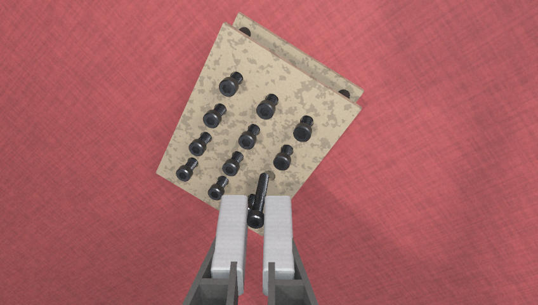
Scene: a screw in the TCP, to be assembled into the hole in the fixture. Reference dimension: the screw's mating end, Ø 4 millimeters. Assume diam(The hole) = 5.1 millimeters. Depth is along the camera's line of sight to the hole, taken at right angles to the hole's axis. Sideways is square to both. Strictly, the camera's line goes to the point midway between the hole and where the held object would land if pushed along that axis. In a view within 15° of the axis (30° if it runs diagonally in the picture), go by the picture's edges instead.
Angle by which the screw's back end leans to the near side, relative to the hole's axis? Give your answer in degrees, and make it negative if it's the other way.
-0.4

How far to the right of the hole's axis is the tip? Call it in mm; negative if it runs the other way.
-1.7

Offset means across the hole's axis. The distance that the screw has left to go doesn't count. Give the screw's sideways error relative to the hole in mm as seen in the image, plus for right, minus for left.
-1.7 mm

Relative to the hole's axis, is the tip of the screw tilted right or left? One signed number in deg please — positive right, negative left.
-8.5

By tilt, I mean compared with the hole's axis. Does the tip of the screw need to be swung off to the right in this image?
Yes.

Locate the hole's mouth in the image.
(269,175)

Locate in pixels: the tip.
(264,176)

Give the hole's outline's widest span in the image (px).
12 px

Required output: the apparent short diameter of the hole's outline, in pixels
10 px

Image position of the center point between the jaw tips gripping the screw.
(256,208)

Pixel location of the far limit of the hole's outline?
(267,180)

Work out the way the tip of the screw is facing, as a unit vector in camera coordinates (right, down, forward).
[0.12, -0.56, 0.82]

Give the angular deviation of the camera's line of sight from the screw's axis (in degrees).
39.0°
